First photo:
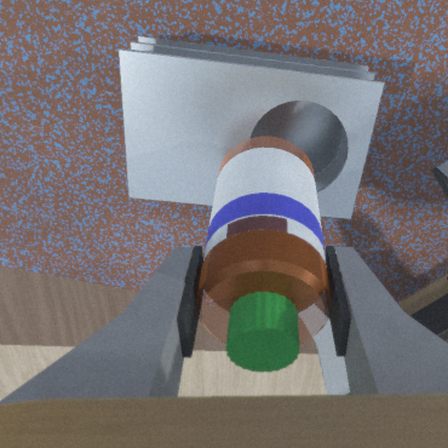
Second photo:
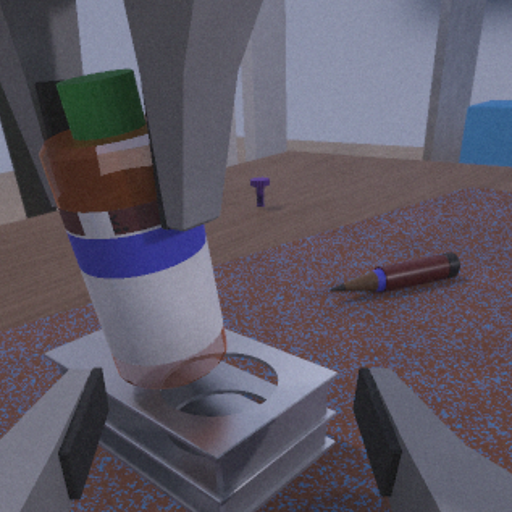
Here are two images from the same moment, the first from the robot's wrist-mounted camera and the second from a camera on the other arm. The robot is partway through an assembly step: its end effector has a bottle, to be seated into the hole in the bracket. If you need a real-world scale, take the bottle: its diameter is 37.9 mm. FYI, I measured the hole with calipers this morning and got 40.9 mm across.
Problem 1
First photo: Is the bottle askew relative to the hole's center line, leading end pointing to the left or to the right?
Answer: right
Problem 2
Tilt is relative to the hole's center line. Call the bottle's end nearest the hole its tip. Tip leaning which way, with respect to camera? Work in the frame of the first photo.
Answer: Toward the camera.
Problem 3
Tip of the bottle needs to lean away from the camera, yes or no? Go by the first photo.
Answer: Yes
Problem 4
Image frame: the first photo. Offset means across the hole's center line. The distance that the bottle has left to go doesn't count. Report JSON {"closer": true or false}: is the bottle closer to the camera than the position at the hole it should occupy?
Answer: {"closer": false}
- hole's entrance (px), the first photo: [298, 151]
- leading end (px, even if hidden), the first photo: [266, 177]
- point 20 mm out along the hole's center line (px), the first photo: [302, 171]
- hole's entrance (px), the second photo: [219, 381]
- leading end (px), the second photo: [173, 357]
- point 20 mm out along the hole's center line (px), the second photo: [214, 329]
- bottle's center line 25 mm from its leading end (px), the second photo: [155, 292]
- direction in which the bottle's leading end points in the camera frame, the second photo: [0.14, 0.79, 0.60]
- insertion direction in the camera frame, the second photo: [0.05, 0.85, 0.53]
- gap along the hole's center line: 9.1 mm
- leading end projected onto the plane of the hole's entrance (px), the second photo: [176, 380]
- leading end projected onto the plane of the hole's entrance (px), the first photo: [266, 168]
